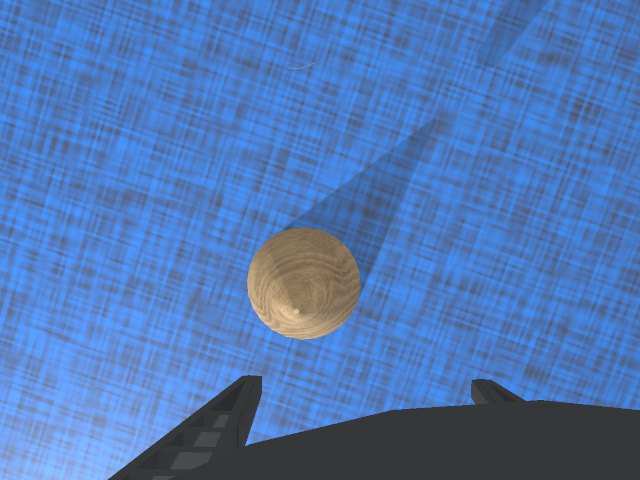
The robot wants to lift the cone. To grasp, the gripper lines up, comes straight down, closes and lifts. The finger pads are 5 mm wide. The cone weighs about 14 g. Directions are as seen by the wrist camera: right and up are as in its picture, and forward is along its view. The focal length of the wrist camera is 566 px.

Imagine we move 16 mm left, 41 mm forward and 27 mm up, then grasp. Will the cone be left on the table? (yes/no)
yes
